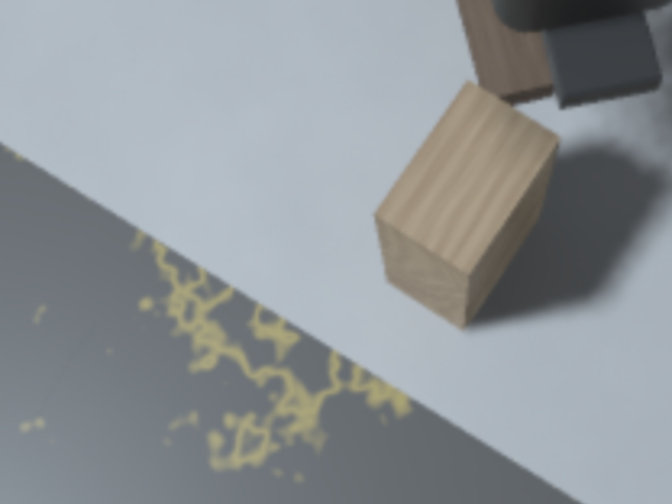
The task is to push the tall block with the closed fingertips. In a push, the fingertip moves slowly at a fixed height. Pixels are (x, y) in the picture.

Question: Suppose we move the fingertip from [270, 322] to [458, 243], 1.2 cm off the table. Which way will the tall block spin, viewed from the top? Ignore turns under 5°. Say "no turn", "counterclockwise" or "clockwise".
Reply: no turn
